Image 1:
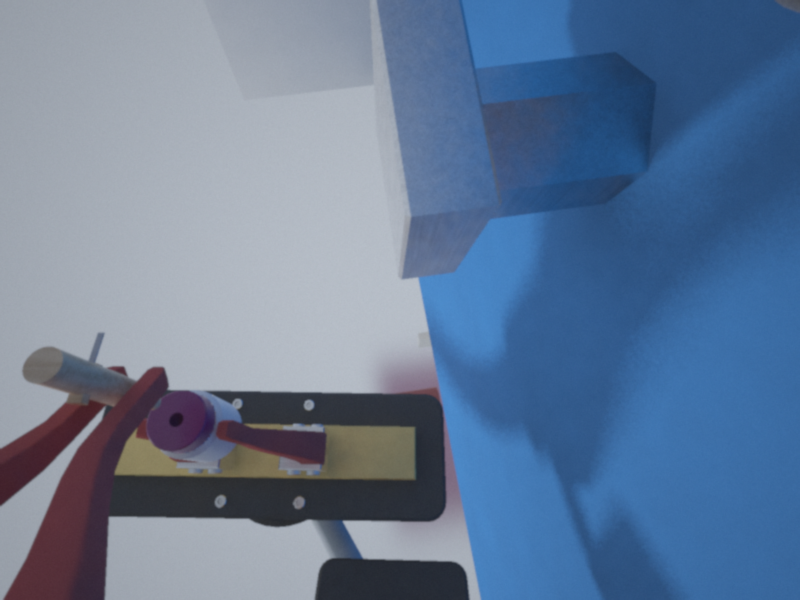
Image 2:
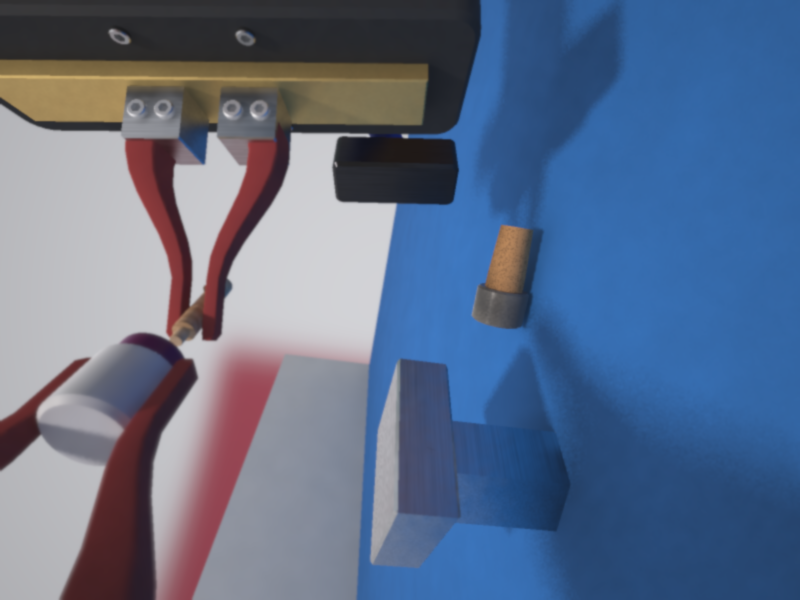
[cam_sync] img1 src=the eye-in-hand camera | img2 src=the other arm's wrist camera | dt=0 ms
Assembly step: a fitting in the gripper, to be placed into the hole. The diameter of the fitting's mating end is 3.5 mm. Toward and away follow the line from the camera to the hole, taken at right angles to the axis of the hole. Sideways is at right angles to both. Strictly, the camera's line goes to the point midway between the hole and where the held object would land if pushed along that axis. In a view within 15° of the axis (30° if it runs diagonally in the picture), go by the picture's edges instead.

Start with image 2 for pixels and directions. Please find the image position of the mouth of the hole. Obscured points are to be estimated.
(153, 359)
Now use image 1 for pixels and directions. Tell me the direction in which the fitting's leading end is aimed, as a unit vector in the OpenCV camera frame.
[0.00, 0.41, 0.91]
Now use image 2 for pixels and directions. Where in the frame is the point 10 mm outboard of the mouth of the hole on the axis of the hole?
(173, 335)
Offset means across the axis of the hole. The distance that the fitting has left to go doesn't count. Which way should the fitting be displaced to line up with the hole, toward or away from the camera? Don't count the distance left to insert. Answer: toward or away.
toward
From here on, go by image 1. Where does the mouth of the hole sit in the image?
(176, 419)
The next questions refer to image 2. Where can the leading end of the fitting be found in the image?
(175, 341)
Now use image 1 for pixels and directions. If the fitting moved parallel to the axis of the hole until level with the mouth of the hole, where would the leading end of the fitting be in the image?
(176, 410)
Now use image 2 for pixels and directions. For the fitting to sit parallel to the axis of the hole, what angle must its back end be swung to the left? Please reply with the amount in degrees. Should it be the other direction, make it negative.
0
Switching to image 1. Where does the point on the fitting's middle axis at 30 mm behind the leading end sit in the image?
(59, 370)
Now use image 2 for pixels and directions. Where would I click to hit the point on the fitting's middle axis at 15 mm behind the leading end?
(199, 312)
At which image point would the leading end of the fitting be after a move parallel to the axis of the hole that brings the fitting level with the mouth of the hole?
(154, 366)
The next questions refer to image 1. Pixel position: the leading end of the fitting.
(154, 402)
